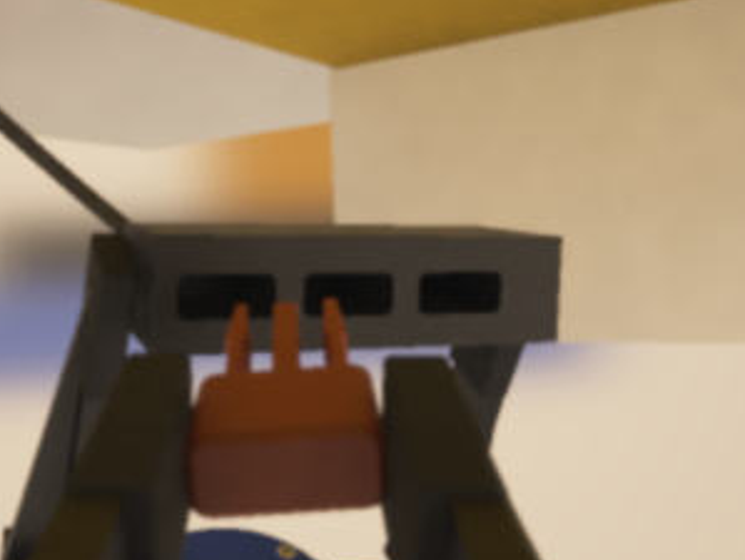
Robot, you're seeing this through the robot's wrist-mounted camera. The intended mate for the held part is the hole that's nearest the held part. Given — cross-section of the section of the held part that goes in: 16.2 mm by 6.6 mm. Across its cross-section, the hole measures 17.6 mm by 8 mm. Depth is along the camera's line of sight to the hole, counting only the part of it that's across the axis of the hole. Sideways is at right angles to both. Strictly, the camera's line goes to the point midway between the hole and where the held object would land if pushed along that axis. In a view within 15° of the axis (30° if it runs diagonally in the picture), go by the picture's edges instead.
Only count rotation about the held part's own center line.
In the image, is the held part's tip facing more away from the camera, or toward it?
Away

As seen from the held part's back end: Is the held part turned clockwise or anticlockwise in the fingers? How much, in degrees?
5 degrees anticlockwise
